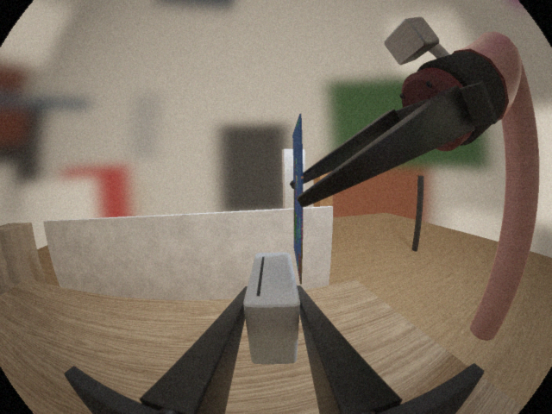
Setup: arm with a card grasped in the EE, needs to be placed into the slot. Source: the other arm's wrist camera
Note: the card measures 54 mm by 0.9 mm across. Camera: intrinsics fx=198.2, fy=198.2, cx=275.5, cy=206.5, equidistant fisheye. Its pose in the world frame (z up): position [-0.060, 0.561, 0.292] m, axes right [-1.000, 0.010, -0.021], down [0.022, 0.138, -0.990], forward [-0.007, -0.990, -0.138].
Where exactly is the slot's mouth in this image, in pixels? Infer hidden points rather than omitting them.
[261, 272]
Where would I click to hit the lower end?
[297, 262]
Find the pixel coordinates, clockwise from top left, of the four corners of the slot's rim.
[262, 256], [264, 256], [260, 295], [256, 295]
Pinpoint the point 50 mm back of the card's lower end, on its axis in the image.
[297, 185]
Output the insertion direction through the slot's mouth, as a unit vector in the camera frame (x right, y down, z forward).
[0.02, 0.99, 0.14]
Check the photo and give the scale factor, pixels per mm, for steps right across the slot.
1.6
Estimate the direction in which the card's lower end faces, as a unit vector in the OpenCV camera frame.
[0.02, 0.98, 0.17]
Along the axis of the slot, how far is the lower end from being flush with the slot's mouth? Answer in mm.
3.8 mm
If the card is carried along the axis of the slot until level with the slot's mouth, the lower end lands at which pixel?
[296, 267]
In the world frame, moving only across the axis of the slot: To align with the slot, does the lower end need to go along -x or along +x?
+x
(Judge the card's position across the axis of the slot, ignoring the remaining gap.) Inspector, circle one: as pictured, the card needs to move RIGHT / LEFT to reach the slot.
Left
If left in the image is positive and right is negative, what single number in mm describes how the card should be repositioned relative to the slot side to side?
+23.1 mm
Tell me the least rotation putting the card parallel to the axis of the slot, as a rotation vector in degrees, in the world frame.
[2, 0, 0]
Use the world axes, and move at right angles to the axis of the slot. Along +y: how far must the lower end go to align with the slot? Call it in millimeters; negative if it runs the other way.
5.5
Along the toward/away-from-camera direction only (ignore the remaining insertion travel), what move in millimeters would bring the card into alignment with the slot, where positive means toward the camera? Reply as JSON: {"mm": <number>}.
{"mm": 6.0}
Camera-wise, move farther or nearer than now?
Nearer
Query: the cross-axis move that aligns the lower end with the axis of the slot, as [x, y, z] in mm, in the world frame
[23.2, 5.5, 0.0]
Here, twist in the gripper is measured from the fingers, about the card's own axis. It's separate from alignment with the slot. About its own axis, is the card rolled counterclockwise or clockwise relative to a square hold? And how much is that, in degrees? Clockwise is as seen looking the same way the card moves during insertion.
0°
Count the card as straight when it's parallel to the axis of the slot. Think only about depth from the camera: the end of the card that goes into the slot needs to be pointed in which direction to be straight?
Toward the camera
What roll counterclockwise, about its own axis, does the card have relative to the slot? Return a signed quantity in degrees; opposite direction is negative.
-2
